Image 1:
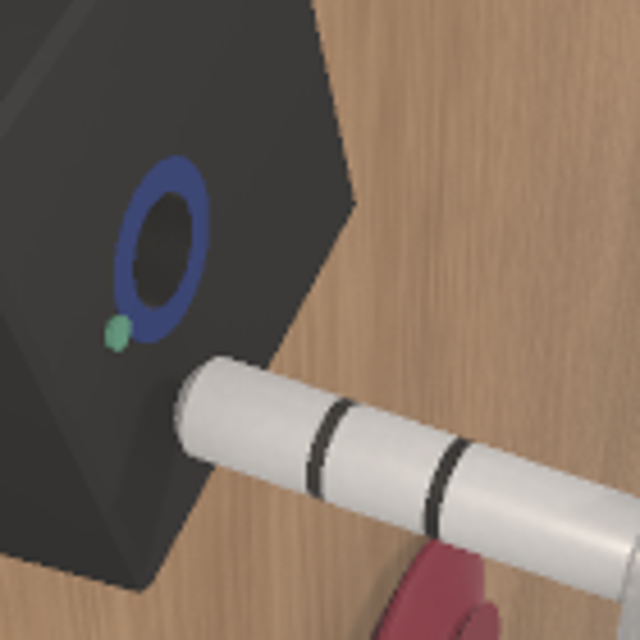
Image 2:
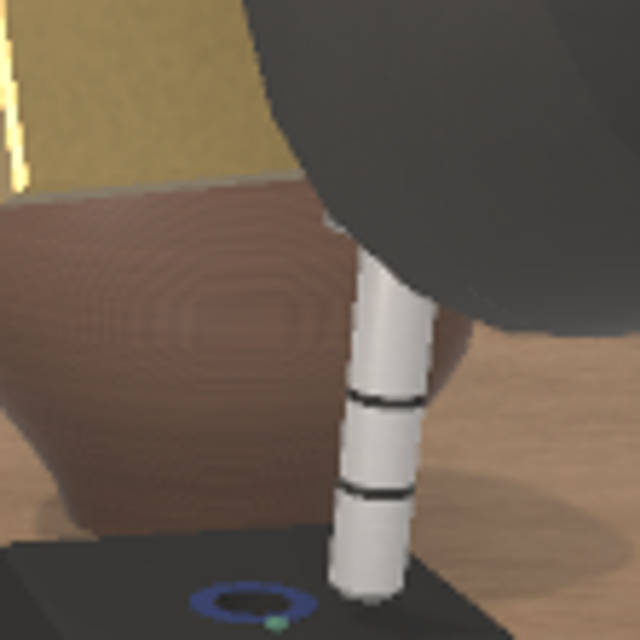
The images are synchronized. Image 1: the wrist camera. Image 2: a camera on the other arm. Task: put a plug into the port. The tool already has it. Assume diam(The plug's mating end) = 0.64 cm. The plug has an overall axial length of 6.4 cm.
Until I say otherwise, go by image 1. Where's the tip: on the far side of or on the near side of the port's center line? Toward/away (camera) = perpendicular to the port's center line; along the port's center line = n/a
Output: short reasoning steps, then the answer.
Image 1: tip at [193, 401], port at [163, 250]
Image 2: tip at [364, 592], port at [253, 603]
Let g be the gap along the axis, d the offset away from image 1's camera, and s the offset downward in image 1
s ≈ 8.2 mm
In image 1 it looks 3.5 mm out along the axis: 0.9 g + 0.43 d - 0.02 s = 3.5
In image 2 it looks 9.5 mm across the axis (right is positive): 0.62 d + 0.78 s = 9.5
Solving: g = 1.7 mm, d = 5.0 mm
So: far side
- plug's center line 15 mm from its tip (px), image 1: [422, 479]
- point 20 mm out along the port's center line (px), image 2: [260, 367]
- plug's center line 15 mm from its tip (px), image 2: [383, 417]
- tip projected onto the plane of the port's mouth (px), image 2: [363, 610]
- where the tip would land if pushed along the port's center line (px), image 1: [168, 394]
